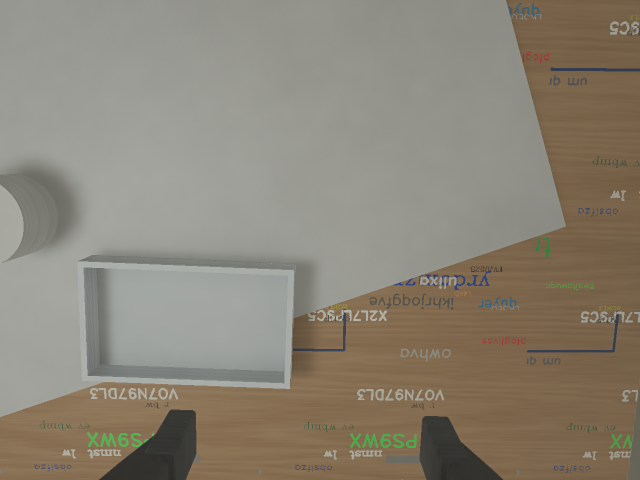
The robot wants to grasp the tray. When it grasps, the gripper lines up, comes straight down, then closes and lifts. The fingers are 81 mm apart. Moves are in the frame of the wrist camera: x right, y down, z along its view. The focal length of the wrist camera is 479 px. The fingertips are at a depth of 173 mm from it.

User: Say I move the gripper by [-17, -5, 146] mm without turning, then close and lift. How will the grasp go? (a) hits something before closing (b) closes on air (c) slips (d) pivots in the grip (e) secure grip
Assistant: b
